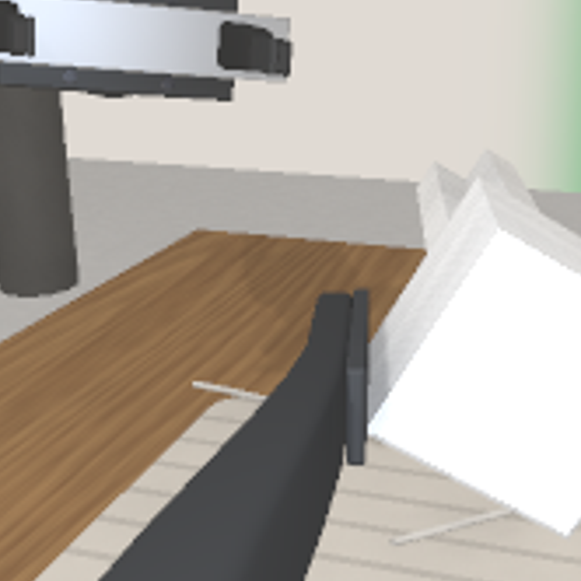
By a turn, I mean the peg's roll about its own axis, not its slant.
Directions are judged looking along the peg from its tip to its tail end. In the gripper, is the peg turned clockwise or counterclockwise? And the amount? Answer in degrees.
31° counterclockwise
